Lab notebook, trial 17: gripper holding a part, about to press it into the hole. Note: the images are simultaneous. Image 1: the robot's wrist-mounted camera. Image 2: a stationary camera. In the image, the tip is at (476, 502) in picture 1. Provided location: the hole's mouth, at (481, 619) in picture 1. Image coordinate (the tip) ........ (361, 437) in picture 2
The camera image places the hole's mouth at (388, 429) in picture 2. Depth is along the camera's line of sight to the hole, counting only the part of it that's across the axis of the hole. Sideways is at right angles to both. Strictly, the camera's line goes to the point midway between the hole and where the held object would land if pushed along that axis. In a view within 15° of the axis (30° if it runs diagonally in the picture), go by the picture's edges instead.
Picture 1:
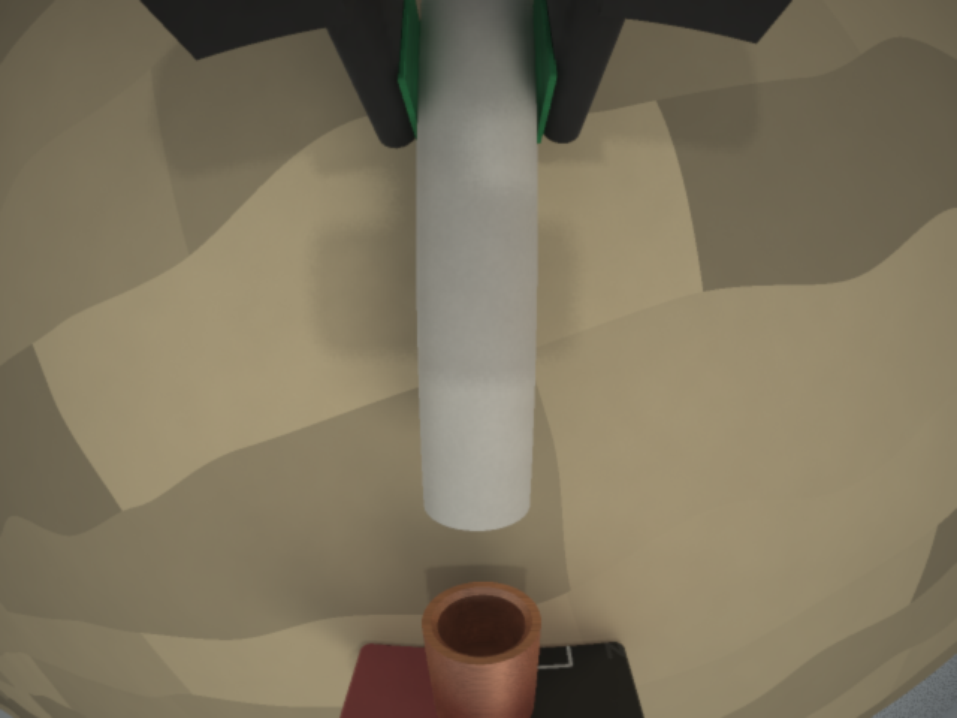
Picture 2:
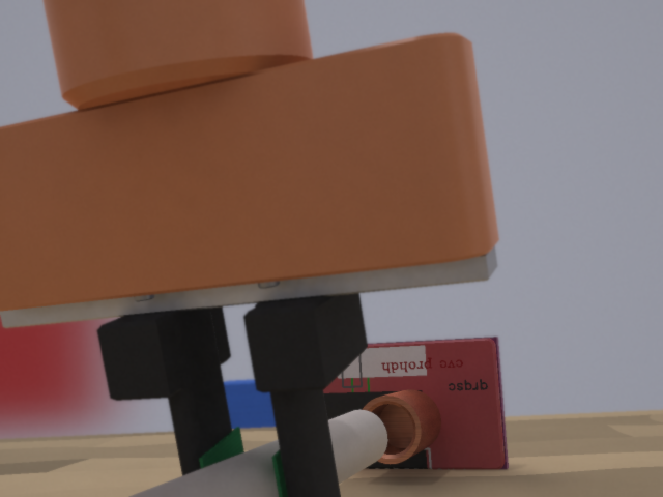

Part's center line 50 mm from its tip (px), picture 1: (476, 212)
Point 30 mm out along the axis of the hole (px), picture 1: (477, 509)
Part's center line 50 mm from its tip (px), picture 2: (302, 465)
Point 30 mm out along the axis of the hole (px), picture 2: (364, 439)
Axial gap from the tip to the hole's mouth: 32 mm
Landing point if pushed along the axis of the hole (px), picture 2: (388, 426)
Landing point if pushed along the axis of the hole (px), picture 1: (481, 623)
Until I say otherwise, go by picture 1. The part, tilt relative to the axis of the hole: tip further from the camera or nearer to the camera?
Nearer
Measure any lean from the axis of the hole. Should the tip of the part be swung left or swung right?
It should be swung right.
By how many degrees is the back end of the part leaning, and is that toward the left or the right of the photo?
1.7°, toward the right.
